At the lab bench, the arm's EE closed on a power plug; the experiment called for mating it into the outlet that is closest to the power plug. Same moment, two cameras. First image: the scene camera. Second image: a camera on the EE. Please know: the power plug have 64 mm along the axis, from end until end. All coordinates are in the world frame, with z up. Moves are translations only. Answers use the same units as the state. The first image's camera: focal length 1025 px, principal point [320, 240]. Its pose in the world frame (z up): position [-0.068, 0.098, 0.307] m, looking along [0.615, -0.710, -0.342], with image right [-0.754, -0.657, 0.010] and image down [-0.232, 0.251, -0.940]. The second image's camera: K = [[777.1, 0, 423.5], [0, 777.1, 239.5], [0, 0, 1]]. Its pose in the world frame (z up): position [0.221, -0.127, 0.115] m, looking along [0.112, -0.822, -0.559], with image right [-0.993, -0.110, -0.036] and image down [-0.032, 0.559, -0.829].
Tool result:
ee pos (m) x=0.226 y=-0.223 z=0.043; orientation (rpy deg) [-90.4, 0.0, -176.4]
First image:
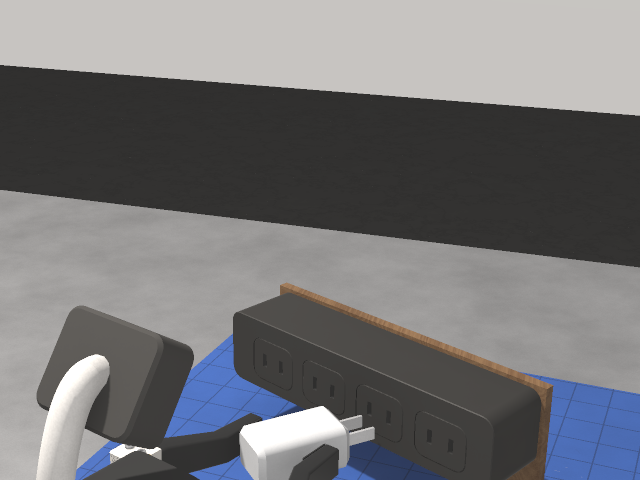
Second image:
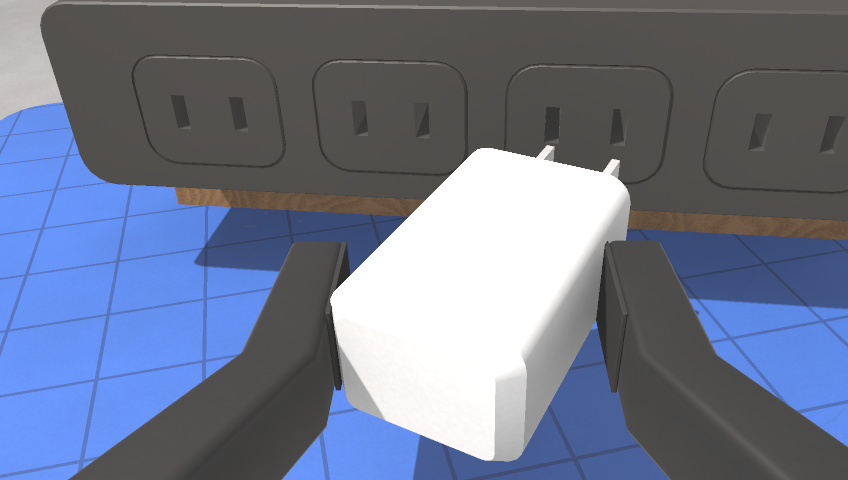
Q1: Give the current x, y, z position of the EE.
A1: x=0.226 y=-0.223 z=0.043
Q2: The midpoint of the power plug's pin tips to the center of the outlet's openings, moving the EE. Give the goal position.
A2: x=0.225 y=-0.231 z=0.048
